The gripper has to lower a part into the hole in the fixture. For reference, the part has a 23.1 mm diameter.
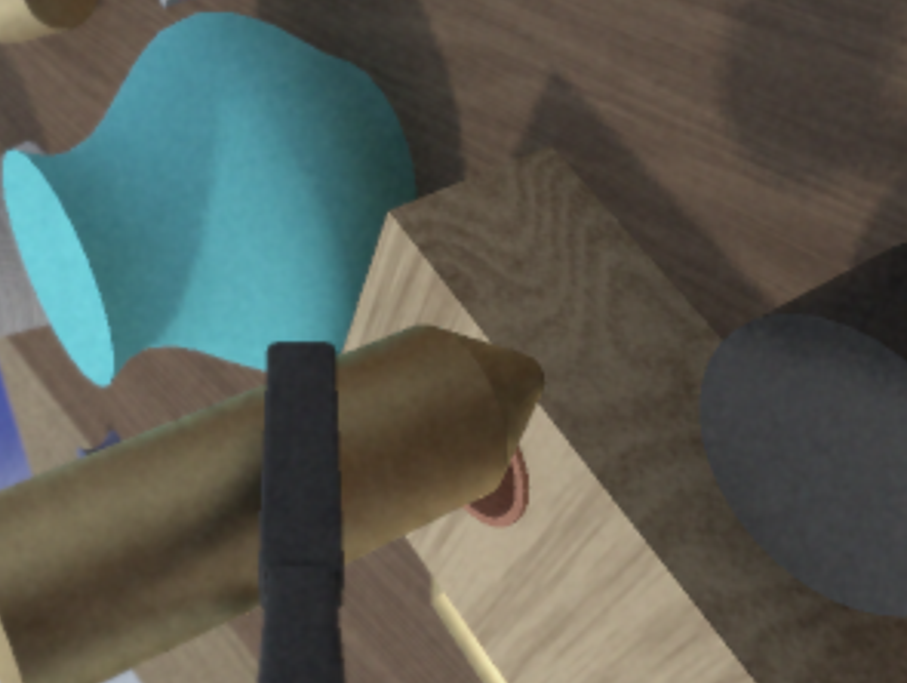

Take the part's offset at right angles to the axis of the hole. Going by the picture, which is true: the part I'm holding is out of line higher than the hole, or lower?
higher

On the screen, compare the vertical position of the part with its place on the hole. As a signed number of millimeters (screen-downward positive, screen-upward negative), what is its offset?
-5.9 mm

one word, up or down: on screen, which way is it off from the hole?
up

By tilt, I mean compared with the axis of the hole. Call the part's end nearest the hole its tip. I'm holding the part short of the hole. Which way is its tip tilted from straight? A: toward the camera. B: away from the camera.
B

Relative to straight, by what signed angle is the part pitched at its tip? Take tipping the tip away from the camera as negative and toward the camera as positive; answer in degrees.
-3°

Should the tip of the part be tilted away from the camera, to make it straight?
No

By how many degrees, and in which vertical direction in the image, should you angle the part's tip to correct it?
2° up

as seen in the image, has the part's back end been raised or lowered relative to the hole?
it's been raised.

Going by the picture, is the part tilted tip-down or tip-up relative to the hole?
tip-down

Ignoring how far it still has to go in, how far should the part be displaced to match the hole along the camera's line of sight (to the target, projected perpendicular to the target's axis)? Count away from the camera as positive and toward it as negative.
+39.0 mm

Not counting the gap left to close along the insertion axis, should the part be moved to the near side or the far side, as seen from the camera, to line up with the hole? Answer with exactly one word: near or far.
far
